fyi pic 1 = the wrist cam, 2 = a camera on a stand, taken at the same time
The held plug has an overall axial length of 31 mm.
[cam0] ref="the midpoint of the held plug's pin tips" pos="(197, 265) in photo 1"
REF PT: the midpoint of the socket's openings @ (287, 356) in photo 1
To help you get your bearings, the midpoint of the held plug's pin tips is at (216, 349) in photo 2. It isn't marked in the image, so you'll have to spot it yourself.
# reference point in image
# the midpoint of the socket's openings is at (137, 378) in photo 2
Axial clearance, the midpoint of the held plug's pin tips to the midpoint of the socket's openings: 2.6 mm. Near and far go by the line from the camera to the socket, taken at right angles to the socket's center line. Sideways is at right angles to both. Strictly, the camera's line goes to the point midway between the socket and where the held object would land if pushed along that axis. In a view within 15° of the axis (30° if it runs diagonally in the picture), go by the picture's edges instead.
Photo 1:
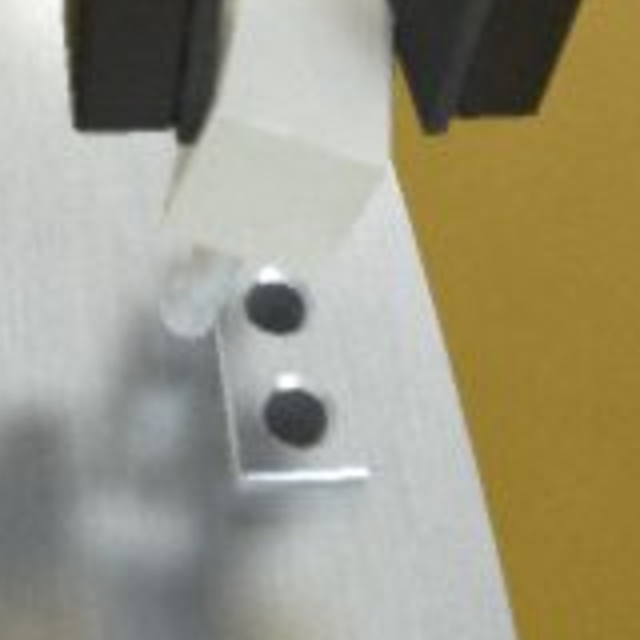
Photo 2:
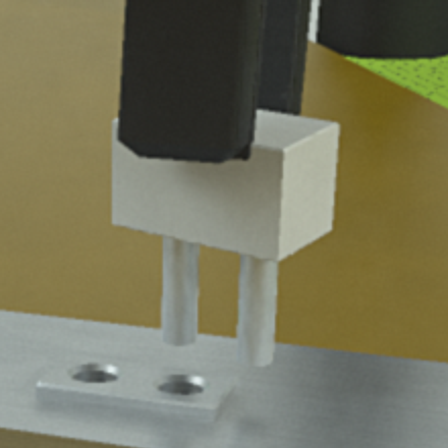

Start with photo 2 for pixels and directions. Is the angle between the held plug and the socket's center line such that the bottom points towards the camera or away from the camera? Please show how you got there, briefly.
Bottom at (216, 349)
20 mm back along its center line: (220, 206)
If it were straight, that would be at (225, 201)
The difference has a component of 3.6 px towards the camera
At about 1.86 px/mm, that's 3.6 / 1.86 = 1.9 mm
Its tail end leans asin(1.9 / 20) = 5° that way, so its bottom points away from the camera
Answer: away
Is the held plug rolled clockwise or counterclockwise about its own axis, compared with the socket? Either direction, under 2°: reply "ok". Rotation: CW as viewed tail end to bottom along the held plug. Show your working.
Across its bottom, its midline runs from (165, 335) to (269, 363)
Matched to the socket, that would run from (157, 341) to (276, 356)
So it's rolled about 17° clockwise
Answer: clockwise
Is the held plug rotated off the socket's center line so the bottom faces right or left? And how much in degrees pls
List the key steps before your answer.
Bottom at (216, 349)
20 mm back along its center line: (220, 206)
If it were straight, that would be at (225, 201)
The difference has a component of 4.2 px left
At about 7.84 px/mm, that's 4.2 / 7.84 = 0.5 mm
Its tail end leans asin(0.5 / 20) = 1° that way, so its bottom points right
Answer: right, 1°
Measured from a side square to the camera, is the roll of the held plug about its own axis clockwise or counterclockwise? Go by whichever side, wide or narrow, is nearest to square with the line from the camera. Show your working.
Across its bottom, its midline runs from (165, 335) to (269, 363)
Square to the camera, that would run from (155, 348) to (278, 349)
So it's rolled about 32° clockwise
Answer: clockwise
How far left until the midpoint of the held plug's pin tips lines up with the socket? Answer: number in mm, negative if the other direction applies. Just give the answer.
10.3
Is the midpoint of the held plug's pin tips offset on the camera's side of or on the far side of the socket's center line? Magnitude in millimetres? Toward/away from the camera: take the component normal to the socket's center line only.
far side, 5.5 mm
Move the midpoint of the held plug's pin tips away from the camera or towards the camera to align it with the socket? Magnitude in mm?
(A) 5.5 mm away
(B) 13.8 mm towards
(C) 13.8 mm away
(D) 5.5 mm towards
D
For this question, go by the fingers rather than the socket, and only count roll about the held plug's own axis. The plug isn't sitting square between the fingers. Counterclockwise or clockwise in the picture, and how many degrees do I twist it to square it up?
Counterclockwise, 17°
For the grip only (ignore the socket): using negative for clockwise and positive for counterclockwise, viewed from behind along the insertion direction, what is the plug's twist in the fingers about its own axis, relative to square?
-17°
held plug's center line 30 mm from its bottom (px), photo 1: (312, 34)
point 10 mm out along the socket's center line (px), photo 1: (317, 295)
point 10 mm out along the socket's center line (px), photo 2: (140, 306)
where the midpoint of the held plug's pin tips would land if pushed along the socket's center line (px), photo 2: (215, 367)
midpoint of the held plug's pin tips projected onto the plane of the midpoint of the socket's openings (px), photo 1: (191, 281)
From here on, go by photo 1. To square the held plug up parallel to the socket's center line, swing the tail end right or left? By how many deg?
left, 5°
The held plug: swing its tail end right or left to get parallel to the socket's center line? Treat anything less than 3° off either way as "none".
left
